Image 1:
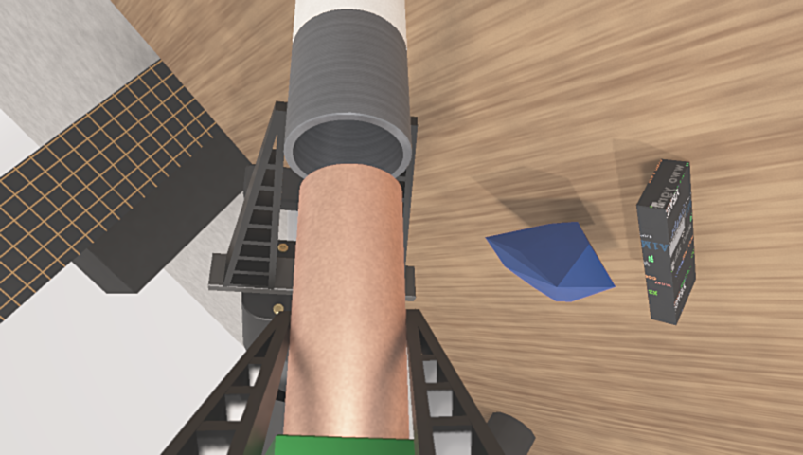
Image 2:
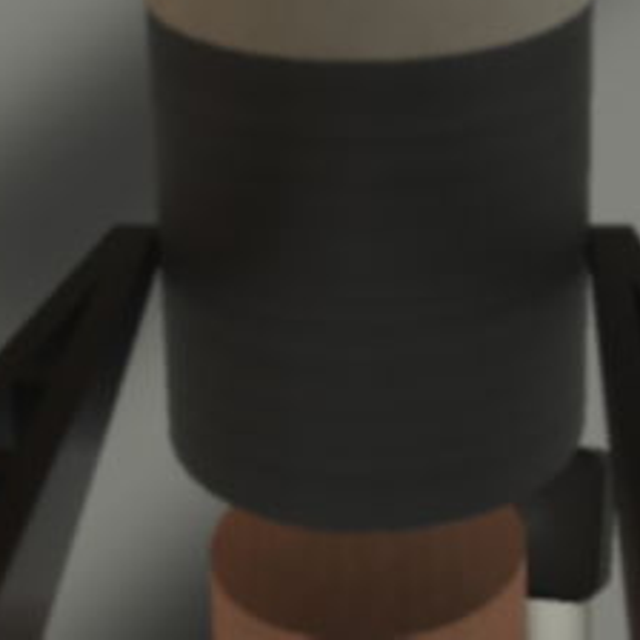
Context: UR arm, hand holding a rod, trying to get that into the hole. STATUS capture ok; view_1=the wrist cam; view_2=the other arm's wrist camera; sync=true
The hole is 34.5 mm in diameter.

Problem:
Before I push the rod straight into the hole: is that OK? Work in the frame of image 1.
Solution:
Yes. It's lined up and straight, so push it straight in.
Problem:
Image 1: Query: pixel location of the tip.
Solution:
(351, 193)
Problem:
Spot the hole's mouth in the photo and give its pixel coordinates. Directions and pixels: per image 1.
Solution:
(348, 155)
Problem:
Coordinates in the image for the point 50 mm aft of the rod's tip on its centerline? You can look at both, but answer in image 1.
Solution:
(348, 353)
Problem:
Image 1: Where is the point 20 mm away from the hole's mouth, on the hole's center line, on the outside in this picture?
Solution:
(347, 210)
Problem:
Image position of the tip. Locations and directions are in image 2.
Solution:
(368, 540)
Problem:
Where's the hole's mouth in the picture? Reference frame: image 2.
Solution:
(378, 414)
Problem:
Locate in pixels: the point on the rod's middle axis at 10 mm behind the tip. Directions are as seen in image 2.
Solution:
(370, 628)
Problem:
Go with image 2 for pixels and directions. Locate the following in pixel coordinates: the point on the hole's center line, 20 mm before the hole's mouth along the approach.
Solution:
(381, 592)
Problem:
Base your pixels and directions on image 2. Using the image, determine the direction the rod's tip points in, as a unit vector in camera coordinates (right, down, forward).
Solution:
[0.00, -0.96, -0.29]
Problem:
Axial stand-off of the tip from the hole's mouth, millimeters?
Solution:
13.3 mm
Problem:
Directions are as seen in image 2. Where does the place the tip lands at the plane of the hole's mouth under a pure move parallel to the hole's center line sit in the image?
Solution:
(365, 420)
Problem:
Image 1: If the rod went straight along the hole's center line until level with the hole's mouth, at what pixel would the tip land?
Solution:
(351, 158)
